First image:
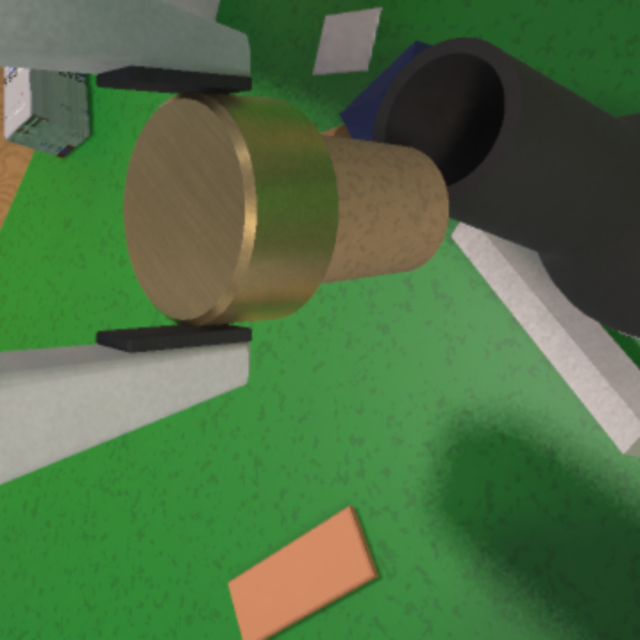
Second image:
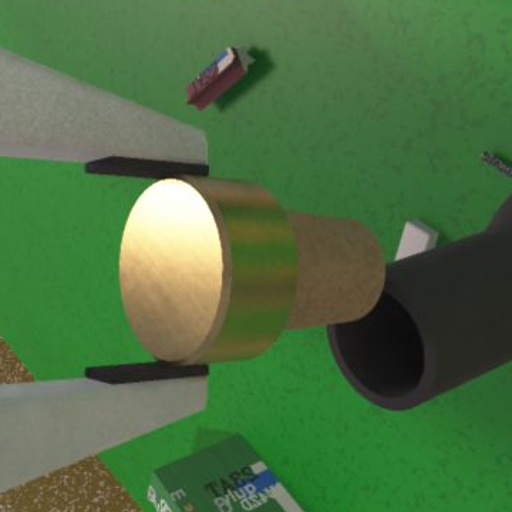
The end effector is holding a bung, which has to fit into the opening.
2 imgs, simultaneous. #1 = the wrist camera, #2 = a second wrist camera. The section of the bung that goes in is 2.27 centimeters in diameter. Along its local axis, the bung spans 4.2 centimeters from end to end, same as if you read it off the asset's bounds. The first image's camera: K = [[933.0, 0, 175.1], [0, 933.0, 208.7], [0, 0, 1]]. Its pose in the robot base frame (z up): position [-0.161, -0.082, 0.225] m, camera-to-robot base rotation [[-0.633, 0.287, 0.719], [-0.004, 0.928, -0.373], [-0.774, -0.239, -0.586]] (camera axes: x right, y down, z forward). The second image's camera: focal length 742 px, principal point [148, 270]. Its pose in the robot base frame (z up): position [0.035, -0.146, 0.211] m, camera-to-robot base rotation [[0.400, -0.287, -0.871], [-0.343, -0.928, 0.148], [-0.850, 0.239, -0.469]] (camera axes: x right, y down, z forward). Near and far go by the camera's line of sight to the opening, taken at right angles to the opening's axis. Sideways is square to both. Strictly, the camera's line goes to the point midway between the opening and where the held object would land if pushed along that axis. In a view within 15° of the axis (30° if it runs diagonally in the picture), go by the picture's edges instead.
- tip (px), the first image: [399, 209]
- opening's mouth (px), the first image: [441, 120]
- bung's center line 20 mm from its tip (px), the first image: [304, 209]
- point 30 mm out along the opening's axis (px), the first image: [317, 60]
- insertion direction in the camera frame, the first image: [0.77, 0.24, 0.59]
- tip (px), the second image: [343, 270]
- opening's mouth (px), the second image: [376, 342]
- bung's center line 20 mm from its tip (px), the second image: [267, 270]
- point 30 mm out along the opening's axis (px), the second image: [262, 388]
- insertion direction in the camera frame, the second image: [0.85, -0.24, 0.47]
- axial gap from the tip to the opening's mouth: 0.0060 m
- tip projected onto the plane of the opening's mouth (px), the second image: [365, 263]
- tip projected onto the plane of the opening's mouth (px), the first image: [422, 217]

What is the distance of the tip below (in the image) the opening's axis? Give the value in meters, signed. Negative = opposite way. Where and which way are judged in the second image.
-0.0156

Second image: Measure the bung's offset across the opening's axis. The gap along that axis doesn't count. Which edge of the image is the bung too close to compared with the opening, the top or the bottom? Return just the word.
top

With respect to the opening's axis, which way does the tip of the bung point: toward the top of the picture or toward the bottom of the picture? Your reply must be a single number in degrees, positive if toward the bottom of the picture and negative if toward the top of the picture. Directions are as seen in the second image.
12

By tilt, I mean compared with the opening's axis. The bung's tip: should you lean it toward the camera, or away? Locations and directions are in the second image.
toward

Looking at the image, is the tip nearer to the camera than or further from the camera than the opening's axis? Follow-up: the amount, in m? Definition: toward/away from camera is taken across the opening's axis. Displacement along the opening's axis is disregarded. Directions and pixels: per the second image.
0.0056 m nearer

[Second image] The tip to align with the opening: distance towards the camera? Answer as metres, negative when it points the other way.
-0.0056

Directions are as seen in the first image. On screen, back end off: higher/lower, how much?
Lower, 14°

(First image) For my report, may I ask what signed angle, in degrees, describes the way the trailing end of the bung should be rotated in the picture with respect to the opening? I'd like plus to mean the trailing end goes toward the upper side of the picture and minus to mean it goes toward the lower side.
+14°
